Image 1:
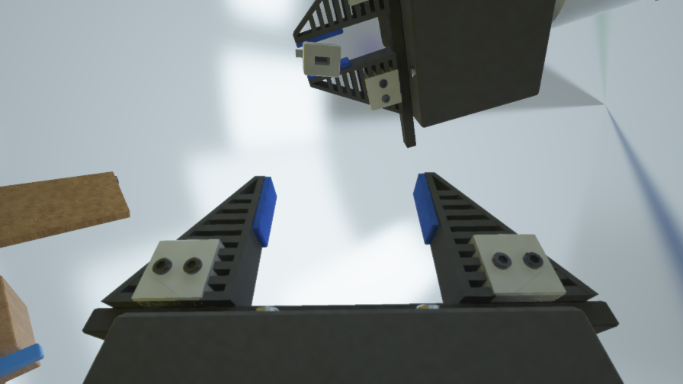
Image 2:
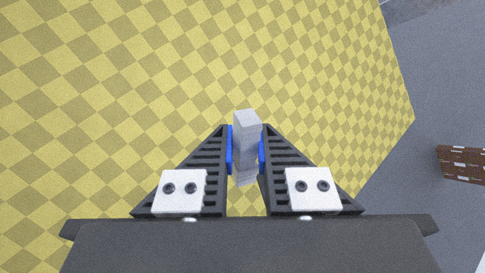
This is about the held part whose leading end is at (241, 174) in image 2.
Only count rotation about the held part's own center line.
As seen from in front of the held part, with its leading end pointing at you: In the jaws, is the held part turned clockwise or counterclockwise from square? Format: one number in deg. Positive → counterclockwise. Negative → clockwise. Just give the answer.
-21

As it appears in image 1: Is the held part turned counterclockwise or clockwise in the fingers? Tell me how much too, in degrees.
21° clockwise

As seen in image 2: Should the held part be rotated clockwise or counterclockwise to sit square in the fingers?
Clockwise

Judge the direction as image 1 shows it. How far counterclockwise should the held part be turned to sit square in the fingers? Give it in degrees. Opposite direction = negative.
21
